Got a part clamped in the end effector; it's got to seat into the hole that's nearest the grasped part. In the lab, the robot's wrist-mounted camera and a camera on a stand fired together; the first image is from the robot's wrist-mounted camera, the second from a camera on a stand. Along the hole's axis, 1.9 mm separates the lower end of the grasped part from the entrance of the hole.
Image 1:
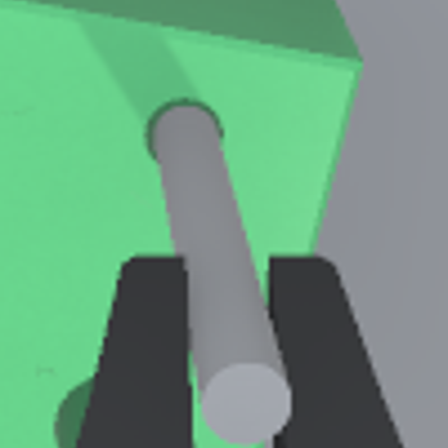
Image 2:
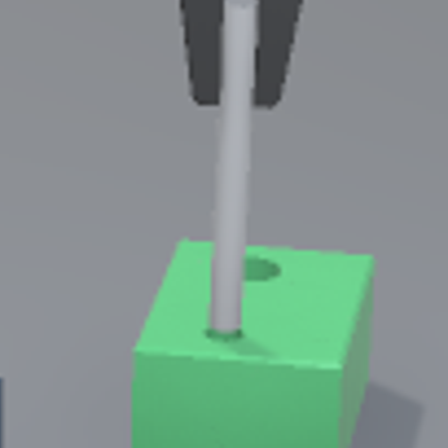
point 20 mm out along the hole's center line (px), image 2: (228, 219)
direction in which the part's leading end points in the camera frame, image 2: [-0.04, 0.82, 0.58]
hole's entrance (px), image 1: (183, 135)
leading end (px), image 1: (185, 135)
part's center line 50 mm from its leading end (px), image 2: (239, 38)
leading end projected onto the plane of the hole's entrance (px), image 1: (183, 127)
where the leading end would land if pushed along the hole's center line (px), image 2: (224, 335)
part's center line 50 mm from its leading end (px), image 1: (237, 364)
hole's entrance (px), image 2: (224, 333)
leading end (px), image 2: (225, 324)
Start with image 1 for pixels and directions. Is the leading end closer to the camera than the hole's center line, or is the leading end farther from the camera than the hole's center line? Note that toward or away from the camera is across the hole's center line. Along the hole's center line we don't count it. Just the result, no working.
closer
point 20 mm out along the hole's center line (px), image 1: (201, 226)
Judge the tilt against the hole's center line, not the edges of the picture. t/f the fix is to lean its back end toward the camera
false
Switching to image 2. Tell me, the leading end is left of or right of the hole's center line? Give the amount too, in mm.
0 mm
